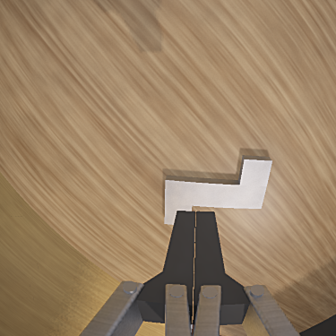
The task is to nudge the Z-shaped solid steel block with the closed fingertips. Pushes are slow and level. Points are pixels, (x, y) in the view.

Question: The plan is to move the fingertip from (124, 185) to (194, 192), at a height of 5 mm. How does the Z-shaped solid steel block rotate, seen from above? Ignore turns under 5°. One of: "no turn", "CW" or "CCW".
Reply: no turn
